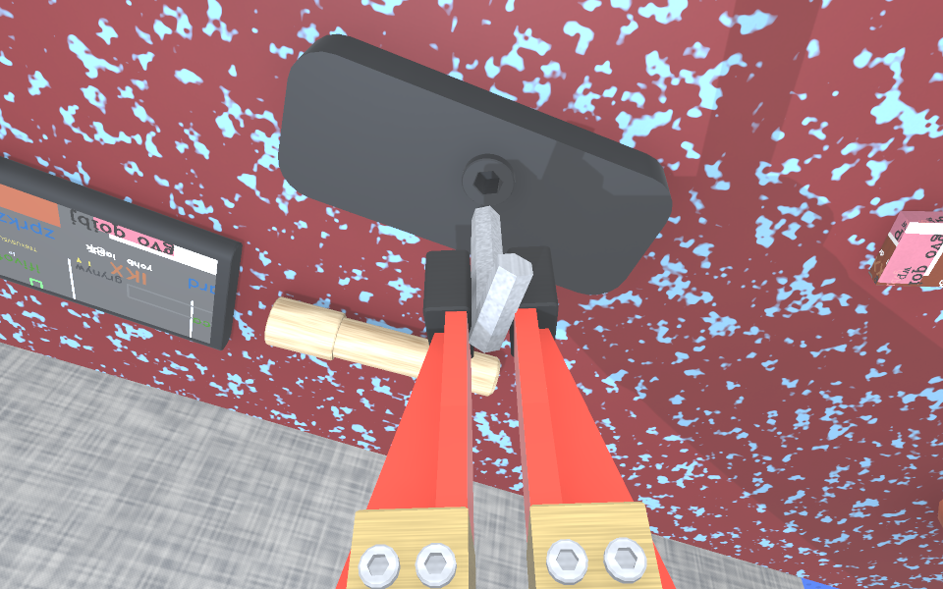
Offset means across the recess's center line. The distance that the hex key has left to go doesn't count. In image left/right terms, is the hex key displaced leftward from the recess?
No
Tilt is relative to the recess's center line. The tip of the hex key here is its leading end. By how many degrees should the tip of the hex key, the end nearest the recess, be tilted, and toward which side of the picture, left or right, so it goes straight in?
6° to the right
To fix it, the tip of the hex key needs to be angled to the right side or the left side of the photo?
It needs to be angled to the right side.
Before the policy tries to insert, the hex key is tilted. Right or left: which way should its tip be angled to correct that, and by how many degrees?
Right, 6 degrees
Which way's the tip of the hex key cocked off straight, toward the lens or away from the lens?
Away
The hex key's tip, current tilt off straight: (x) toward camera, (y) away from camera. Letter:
y
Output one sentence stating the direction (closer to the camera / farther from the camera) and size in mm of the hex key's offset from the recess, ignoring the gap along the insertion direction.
The hex key is 1 mm closer to the camera.
